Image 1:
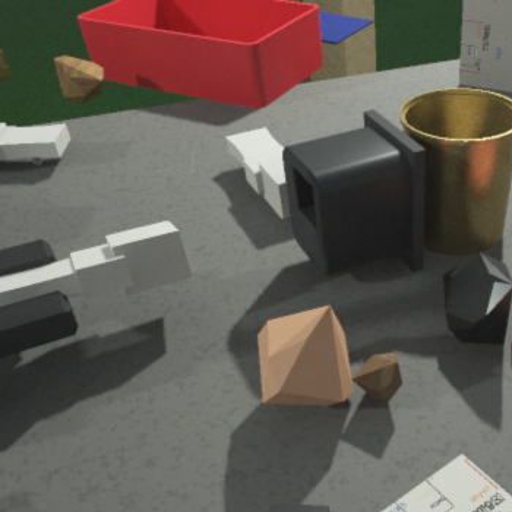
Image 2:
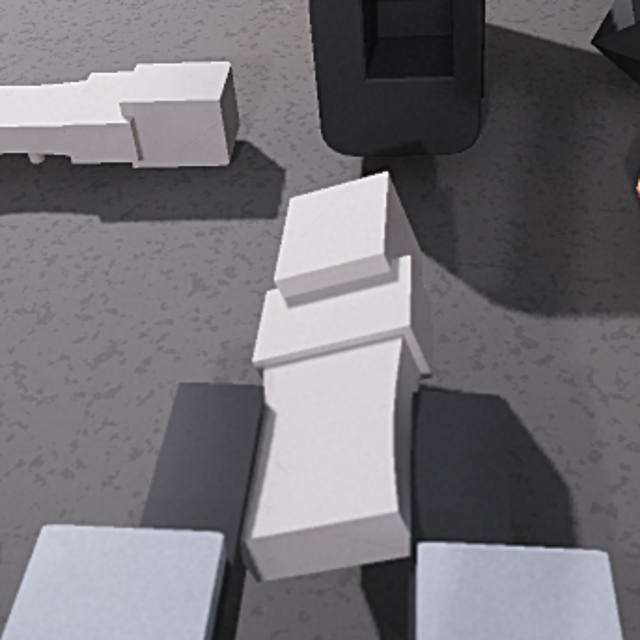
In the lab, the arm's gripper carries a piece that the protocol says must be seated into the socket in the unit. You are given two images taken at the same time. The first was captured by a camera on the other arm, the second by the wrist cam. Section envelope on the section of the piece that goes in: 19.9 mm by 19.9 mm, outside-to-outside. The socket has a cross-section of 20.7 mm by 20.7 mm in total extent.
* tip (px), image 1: (180, 248)
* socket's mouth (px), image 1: (304, 198)
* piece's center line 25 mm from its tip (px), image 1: (118, 264)
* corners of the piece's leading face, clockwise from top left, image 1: (169, 221), (178, 231), (192, 275), (182, 264)
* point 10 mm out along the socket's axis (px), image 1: (282, 205)
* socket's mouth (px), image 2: (408, 40)
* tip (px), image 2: (357, 222)
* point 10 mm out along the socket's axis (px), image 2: (407, 60)
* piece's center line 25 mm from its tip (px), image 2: (348, 307)
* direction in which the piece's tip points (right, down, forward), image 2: [0.07, -0.54, 0.84]
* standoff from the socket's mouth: 52.5 mm
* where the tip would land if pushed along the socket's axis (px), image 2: (369, 89)
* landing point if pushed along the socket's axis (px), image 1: (298, 215)
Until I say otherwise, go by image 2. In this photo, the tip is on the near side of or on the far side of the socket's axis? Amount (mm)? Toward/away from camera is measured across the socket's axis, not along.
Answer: 13.8 mm to the far side
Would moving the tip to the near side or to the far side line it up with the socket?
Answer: near side
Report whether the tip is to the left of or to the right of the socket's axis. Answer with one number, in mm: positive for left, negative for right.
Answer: +8.4
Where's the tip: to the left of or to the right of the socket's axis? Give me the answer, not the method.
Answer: left
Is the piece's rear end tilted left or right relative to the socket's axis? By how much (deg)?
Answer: 0°
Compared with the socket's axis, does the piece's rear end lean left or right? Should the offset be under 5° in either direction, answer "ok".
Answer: ok
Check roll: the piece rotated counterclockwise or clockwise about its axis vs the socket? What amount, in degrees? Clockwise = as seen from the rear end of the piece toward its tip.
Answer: 17° counterclockwise
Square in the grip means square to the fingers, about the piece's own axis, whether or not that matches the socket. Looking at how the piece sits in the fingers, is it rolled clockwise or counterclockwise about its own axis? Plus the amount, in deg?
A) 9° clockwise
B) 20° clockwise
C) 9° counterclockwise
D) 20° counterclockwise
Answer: D
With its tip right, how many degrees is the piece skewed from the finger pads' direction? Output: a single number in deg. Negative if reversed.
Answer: 0
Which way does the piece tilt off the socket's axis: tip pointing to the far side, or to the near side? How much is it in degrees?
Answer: 1° to the far side
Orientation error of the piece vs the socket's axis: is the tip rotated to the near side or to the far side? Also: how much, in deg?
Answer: 1° to the far side
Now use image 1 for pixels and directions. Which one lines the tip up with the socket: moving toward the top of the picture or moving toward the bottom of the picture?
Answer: up
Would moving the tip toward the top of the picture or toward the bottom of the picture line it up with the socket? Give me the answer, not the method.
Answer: up
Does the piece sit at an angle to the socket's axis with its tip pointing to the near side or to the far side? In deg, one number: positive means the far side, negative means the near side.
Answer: +1
